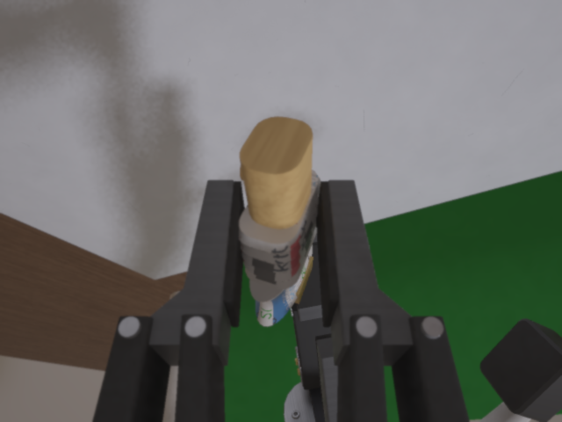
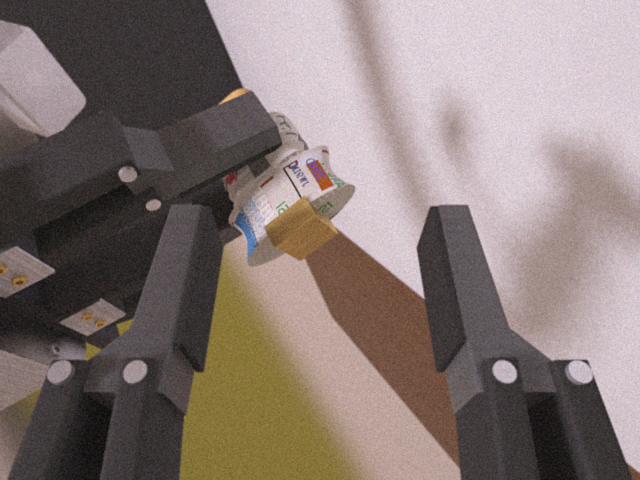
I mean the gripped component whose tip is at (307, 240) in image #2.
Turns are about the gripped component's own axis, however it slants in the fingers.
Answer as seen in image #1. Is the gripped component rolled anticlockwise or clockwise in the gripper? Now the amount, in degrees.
20° clockwise

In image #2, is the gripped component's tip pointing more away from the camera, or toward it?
Toward

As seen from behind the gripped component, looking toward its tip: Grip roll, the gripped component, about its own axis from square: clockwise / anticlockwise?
Clockwise

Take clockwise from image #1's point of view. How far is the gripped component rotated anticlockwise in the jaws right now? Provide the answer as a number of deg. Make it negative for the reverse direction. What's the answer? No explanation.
-20

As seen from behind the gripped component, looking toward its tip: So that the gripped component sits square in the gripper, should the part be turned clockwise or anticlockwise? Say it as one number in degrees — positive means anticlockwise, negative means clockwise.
20
